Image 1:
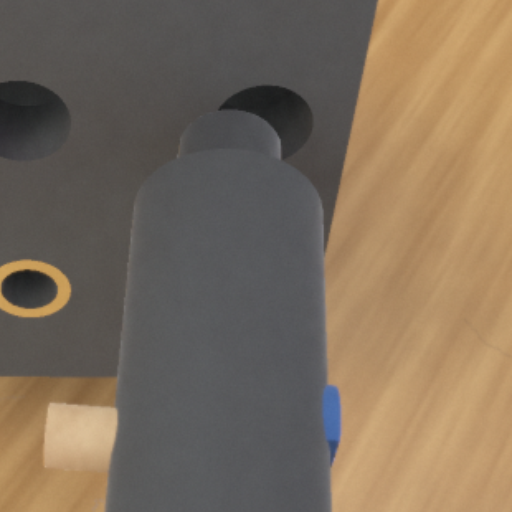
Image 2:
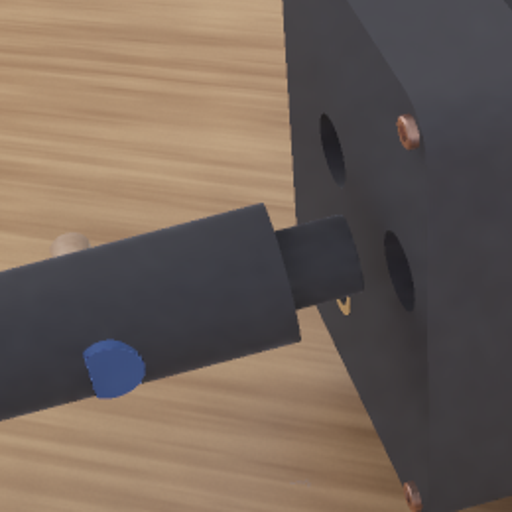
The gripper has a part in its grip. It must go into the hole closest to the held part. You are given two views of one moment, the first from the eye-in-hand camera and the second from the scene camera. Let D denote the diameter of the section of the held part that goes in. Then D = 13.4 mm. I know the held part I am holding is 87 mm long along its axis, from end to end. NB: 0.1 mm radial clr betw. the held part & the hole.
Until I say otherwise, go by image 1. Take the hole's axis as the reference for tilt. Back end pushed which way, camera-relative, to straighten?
Toward the camera.
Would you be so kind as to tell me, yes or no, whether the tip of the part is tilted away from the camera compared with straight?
No
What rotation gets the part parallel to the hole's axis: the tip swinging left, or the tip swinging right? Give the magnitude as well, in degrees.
Left, 6°
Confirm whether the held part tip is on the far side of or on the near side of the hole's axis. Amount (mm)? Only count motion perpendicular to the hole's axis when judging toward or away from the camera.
Near side, 2.6 mm
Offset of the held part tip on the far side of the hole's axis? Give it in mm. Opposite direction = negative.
-2.6
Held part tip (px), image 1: (229, 145)
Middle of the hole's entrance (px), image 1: (262, 126)
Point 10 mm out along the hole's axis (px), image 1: (269, 174)
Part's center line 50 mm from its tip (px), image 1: (218, 481)
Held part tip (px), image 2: (353, 252)
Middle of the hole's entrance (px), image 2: (399, 271)
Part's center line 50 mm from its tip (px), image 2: (61, 329)
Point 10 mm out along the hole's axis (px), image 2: (341, 285)
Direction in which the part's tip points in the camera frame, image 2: [0.97, -0.25, 0.02]
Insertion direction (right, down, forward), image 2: [0.97, -0.22, 0.14]
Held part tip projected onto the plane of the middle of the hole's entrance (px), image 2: (388, 243)
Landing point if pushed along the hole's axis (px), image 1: (226, 115)
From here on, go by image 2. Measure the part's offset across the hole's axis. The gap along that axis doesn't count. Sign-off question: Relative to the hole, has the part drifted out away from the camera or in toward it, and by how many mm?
Out away from the camera, 2.4 mm
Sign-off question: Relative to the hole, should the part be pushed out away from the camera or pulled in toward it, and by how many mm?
In toward the camera, 2.4 mm
